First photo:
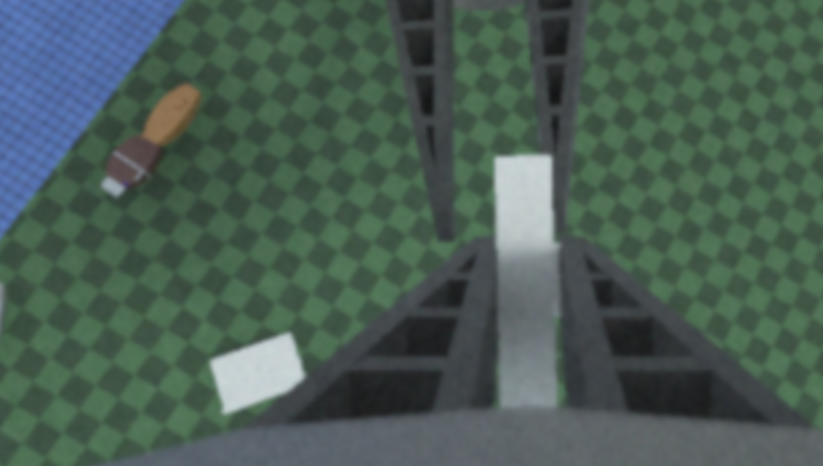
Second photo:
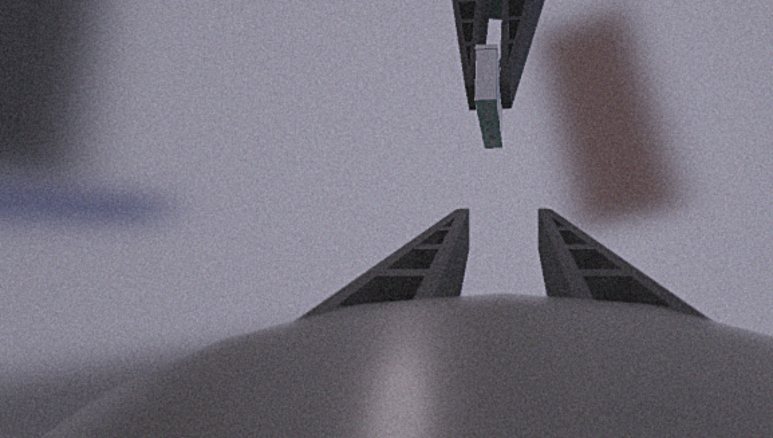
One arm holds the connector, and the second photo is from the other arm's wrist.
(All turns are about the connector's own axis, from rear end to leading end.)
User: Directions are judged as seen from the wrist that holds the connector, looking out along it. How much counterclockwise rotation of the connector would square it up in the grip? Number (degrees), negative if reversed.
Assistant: -1
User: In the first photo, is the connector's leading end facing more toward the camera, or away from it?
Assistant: away
